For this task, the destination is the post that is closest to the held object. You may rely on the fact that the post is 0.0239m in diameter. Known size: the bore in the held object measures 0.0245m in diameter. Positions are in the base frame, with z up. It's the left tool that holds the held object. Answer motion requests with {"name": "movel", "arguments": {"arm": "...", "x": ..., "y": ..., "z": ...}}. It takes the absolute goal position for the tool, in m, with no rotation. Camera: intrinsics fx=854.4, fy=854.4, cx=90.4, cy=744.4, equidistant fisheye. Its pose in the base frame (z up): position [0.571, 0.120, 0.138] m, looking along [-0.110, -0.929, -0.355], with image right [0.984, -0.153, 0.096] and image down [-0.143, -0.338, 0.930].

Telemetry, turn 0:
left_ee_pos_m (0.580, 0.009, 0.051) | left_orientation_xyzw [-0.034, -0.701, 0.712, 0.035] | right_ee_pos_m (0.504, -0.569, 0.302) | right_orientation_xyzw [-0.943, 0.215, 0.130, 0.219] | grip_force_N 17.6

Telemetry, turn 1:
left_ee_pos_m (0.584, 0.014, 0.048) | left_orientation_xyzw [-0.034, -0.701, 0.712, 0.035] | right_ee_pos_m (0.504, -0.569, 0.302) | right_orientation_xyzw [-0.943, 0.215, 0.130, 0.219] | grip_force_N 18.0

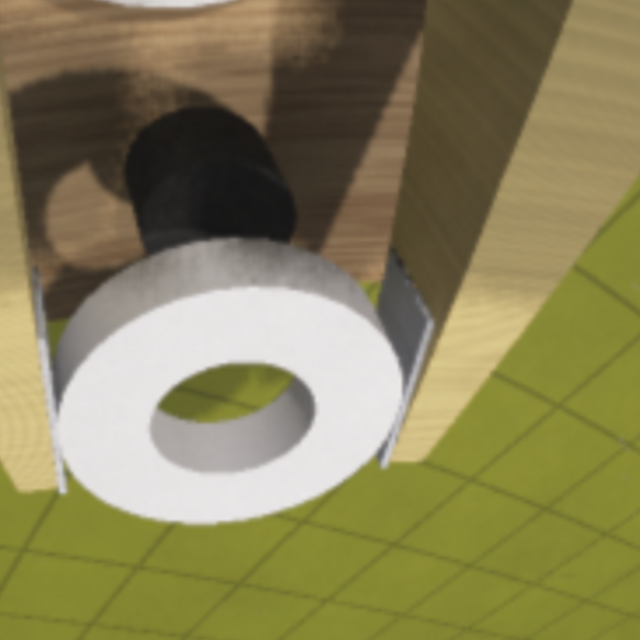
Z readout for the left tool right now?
0.048 m
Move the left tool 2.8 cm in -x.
{"name": "movel", "arguments": {"arm": "left", "x": 0.556, "y": 0.014, "z": 0.048}}
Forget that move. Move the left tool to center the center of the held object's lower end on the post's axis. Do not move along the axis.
{"name": "movel", "arguments": {"arm": "left", "x": 0.588, "y": 0.030, "z": 0.048}}
